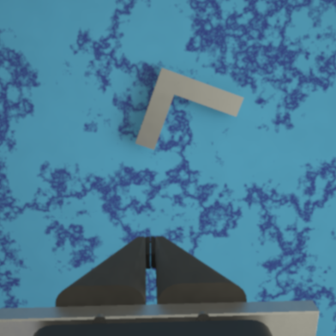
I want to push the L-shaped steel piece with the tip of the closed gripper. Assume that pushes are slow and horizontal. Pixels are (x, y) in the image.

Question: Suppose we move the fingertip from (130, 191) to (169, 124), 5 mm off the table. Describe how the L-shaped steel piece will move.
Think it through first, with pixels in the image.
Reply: In the image, it goes mostly up.
The center of mass is at (180, 103).
The push's line passes through the center of mass.
Pushing up, through the center of mass, slides it with almost no turn.
Answer: It slides along with almost no turn.
